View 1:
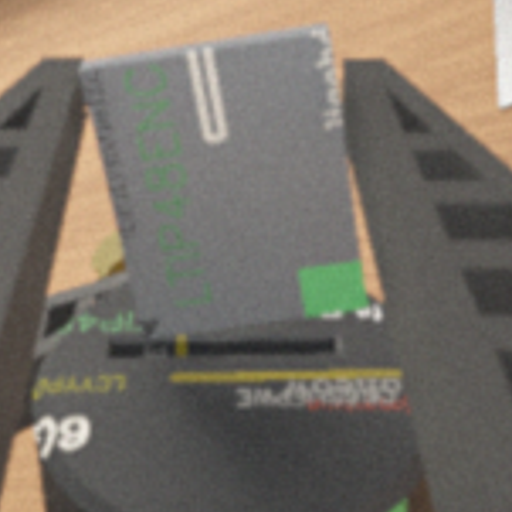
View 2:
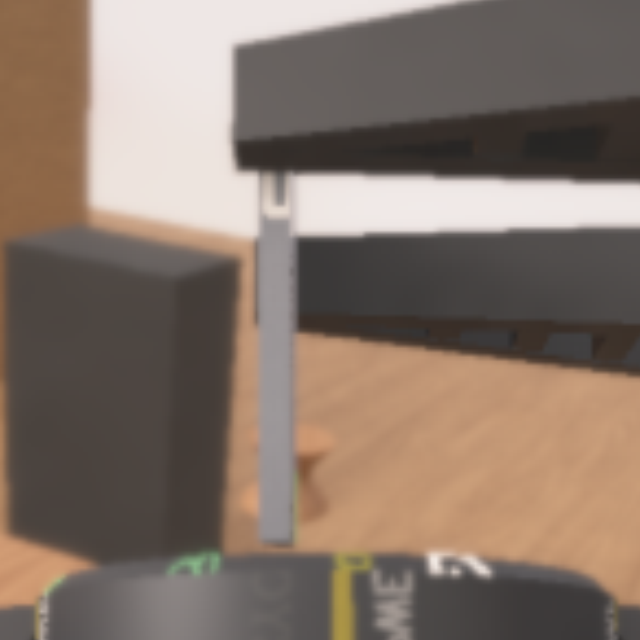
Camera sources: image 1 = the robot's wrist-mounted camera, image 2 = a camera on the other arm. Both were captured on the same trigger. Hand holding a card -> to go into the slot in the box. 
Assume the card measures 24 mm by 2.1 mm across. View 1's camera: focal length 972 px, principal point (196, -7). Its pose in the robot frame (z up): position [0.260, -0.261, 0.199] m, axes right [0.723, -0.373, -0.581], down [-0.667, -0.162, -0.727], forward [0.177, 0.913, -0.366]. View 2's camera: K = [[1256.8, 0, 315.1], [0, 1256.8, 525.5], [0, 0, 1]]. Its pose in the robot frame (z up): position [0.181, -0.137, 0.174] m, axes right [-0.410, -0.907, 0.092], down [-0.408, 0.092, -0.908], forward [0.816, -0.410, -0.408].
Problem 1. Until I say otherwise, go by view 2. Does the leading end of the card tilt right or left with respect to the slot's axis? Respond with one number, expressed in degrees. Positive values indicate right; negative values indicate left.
0.4
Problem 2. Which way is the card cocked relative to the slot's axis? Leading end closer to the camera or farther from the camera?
Farther
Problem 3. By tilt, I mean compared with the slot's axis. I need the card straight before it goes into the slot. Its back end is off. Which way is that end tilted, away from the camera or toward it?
Toward the camera.
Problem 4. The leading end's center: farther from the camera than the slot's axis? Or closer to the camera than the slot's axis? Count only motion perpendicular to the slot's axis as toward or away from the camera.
Farther
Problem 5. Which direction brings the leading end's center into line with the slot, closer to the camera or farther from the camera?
Closer
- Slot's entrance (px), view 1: (224, 345)
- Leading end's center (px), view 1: (254, 318)
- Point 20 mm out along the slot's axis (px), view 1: (219, 184)
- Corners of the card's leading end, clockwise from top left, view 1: (144, 327), (365, 296), (368, 309), (143, 340)
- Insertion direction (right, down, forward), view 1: [0.03, 0.93, 0.35]
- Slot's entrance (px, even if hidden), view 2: (272, 588)
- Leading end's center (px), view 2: (279, 545)
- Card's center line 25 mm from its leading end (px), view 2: (279, 223)
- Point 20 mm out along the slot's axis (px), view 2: (274, 328)
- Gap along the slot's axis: 3.7 mm
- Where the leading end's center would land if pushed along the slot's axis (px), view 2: (279, 593)
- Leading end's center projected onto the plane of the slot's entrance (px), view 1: (255, 347)
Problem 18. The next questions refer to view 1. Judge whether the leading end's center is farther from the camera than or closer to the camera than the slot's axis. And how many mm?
Closer, 0.4 mm
